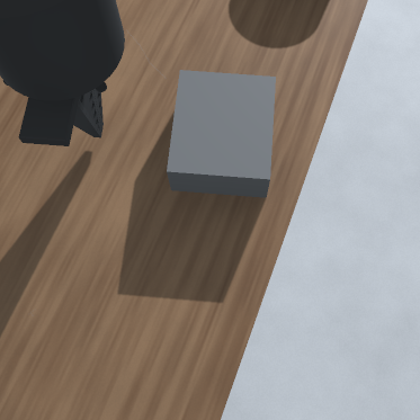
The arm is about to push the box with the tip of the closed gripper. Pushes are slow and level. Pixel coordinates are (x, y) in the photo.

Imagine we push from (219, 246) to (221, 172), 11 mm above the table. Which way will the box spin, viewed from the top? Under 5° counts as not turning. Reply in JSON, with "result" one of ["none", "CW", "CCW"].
{"result": "none"}
